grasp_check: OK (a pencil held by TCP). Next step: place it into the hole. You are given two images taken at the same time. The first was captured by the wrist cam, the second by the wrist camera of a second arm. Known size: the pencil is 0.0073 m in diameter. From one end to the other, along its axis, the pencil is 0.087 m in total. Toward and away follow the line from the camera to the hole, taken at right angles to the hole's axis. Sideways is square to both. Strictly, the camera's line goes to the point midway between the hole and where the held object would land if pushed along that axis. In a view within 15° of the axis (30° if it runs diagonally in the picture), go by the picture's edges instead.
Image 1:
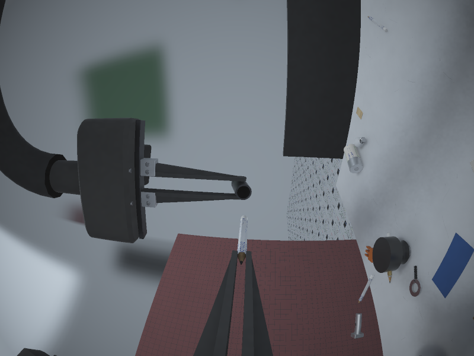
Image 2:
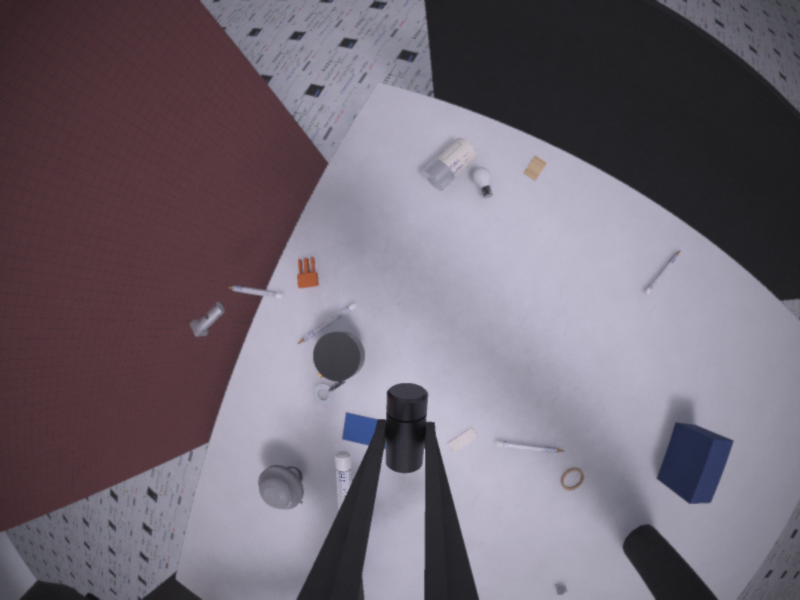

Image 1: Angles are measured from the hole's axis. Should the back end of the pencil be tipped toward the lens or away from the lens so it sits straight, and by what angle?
Away from the lens, 7.7°
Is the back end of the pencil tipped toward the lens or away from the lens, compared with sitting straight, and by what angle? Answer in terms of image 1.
Toward the lens, 7.7°
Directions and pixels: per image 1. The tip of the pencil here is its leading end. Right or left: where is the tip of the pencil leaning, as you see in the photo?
right
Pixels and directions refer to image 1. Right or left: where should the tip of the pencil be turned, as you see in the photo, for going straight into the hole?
left
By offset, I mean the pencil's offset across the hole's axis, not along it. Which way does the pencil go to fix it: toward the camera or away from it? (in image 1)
Toward the camera, 26.4 mm.
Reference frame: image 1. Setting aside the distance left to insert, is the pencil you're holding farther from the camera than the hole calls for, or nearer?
Farther
